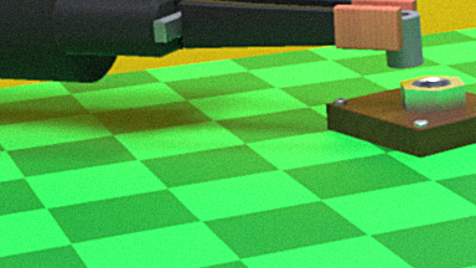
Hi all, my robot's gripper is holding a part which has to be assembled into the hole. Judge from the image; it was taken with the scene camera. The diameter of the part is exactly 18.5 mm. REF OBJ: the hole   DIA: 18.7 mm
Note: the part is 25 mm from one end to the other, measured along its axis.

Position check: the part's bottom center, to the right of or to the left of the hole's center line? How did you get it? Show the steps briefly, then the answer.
Bottom at (405, 63), hole at (432, 82)
Gap along the axis ≈ 9.2 mm
Pushed straight in, it lands at (406, 82)
Its miss has a component of 25.8 px to the left
Scale that way ≈ 2.0 px/mm
Offset = 25.8 / 2.0 = 12.9 mm
Answer: Left
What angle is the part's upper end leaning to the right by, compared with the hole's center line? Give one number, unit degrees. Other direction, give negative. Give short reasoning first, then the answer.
Bottom at (405, 63)
10 mm back along its center line: (403, 43)
If it were straight, that would be at (404, 43)
The difference has a component of 0.7 px to the left
At about 2.02 px/mm, that's 0.7 / 2.02 = 0.3 mm
Its upper end leans asin(0.3 / 10) = 2° that way, so its bottom points to the right
Answer: -2
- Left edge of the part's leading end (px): (386, 65)
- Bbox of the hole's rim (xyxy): [413, 78, 450, 87]
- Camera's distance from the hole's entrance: 68.6 cm
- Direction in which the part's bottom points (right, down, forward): [0.06, 0.90, 0.43]
